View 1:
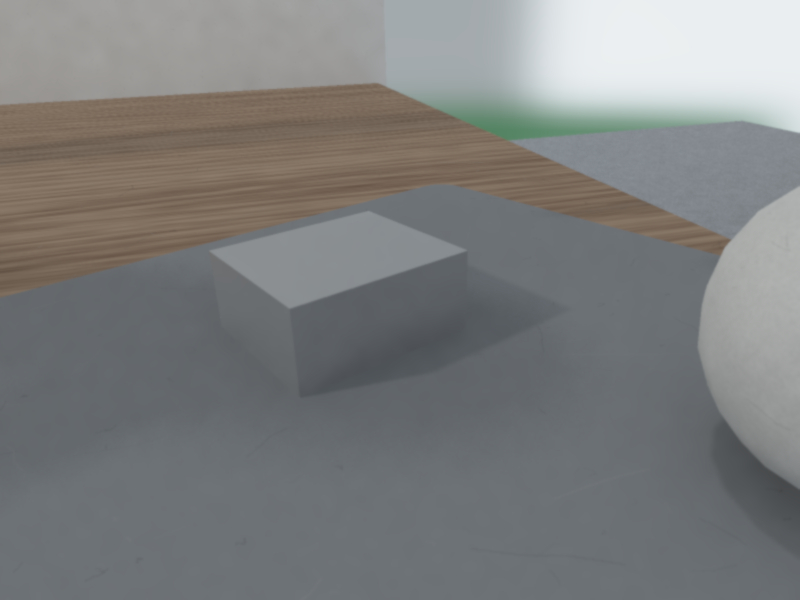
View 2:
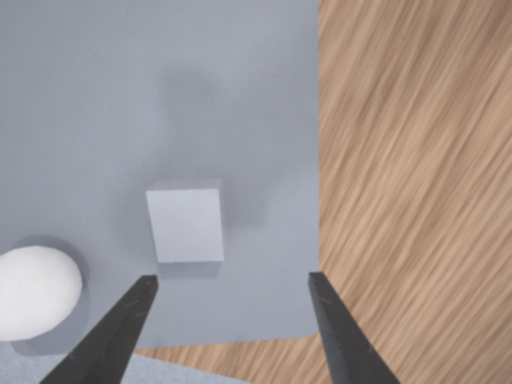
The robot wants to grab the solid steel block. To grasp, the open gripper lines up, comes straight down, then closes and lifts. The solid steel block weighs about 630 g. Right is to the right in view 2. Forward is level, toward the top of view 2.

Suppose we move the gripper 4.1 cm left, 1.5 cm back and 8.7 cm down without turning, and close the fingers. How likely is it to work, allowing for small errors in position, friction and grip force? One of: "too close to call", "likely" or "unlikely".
likely
